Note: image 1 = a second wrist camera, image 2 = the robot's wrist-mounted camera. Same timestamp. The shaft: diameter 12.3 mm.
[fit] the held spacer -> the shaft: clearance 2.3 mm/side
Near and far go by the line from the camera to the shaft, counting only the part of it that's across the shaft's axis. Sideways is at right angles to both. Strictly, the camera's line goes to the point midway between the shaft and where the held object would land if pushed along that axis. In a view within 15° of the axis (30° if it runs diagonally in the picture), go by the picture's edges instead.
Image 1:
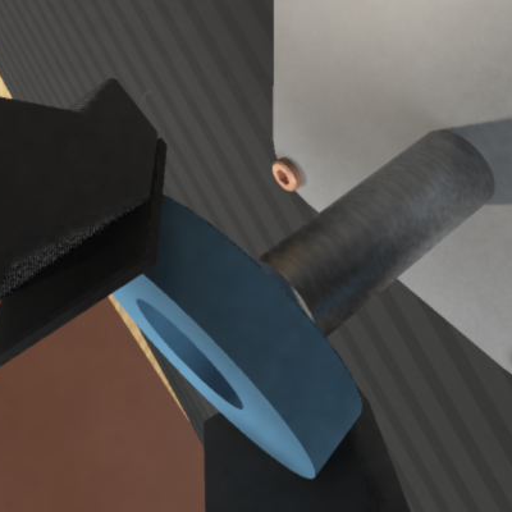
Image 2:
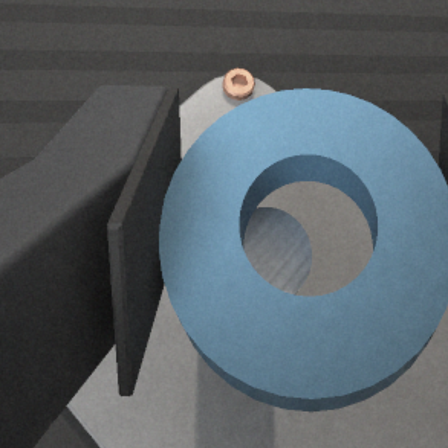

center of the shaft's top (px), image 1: (282, 303)
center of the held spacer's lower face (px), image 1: (234, 298)
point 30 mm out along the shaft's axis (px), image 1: (77, 464)
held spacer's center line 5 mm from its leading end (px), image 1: (207, 330)
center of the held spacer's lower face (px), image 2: (308, 244)
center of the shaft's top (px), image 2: (268, 252)
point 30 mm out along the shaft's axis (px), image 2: (318, 159)
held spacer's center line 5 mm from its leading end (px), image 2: (308, 230)
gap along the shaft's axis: 5 mm
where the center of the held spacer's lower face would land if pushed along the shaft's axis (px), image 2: (299, 257)
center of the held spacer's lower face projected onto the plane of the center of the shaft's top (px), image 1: (268, 273)

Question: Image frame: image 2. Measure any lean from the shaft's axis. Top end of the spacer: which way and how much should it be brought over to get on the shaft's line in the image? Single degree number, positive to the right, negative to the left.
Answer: 11°

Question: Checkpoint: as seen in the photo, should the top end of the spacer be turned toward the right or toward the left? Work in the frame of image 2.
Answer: right

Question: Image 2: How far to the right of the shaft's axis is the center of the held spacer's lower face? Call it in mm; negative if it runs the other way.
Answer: +4

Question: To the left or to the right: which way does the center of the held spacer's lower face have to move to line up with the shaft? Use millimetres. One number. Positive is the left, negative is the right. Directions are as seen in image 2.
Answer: +4
